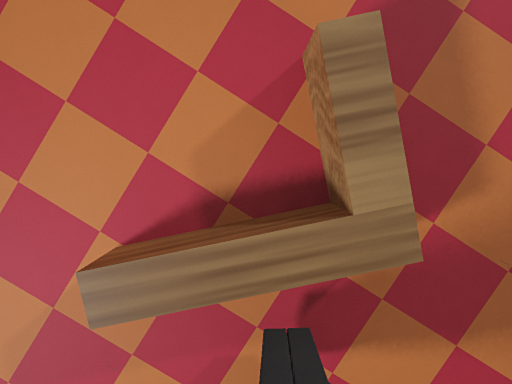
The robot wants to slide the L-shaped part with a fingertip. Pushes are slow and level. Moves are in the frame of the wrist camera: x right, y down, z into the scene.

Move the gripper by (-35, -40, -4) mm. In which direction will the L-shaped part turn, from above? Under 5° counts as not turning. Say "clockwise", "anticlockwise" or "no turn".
clockwise
